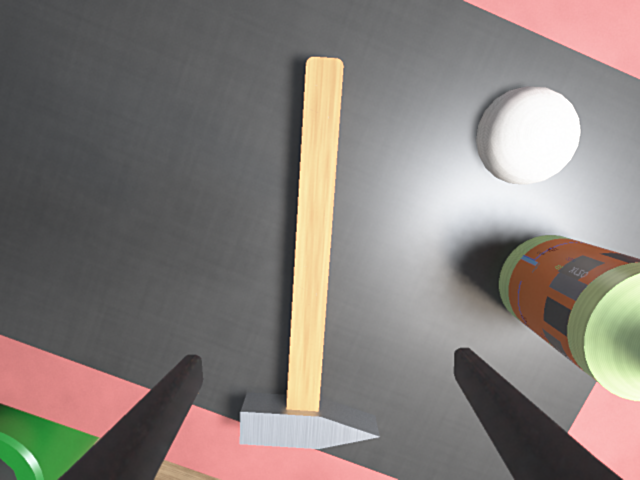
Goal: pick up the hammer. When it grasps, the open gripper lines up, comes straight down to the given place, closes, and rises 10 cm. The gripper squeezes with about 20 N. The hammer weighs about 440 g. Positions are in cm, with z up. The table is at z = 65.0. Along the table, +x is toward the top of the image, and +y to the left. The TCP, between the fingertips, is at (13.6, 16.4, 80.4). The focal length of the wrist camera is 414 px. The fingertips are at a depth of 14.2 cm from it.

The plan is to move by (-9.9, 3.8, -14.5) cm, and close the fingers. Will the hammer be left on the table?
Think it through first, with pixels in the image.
Open fingertips: (213, 399) and (330, 396)
Their height above the table: 0.9 cm
Way in: clear.
The fingers overlap it by 1.6 cm from their tips.
Width at the pads: 5.4 cm
Once gripped, the pads press on it about 5° from head-on.
Weight: about 440 g
Center of mass: (299, 398), 1.2 cm horizontally from the middle of where it's gripped
The pads can hold that.
Answer: No.

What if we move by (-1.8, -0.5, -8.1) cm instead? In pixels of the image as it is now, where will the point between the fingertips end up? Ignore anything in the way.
(335, 326)

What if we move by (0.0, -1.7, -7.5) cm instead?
(357, 297)

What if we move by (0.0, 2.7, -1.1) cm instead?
(253, 350)

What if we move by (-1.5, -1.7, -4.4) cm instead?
(364, 351)

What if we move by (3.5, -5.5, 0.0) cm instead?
(496, 267)

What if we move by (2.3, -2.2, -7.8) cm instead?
(369, 253)

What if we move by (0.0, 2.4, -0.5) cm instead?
(259, 359)

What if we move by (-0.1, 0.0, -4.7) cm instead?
(326, 318)
